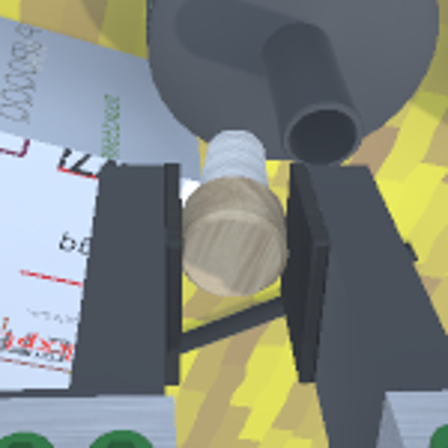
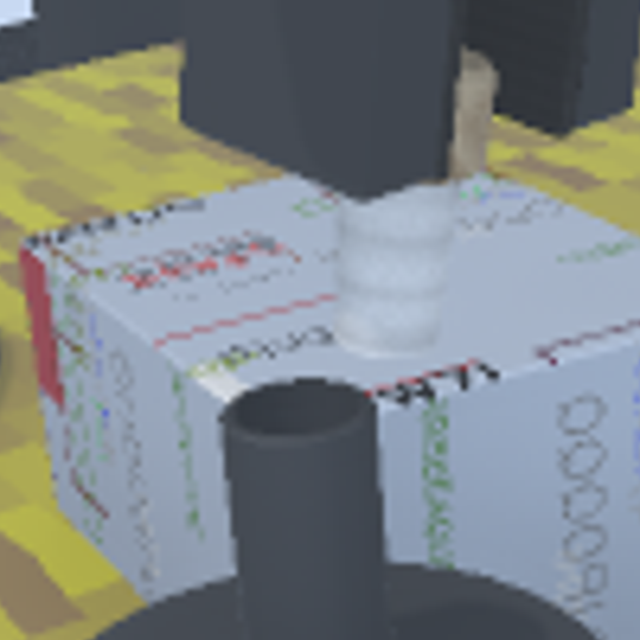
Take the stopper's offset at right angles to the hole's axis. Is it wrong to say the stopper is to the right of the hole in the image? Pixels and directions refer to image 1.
Yes
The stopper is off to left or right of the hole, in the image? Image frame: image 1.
Left
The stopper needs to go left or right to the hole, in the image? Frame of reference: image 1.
Right
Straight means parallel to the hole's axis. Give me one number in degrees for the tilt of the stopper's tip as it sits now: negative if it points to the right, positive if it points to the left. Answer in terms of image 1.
-5°
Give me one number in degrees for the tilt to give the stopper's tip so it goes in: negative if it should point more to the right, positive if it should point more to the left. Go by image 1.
+5°
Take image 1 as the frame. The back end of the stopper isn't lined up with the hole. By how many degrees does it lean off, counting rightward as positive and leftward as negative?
-5°
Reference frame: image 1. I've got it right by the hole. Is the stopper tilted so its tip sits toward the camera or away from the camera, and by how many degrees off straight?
Tip away from the camera, 7°
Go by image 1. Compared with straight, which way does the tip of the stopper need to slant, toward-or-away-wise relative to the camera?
Toward the camera
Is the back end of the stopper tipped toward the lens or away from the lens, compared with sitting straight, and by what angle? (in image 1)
Toward the lens, 7°
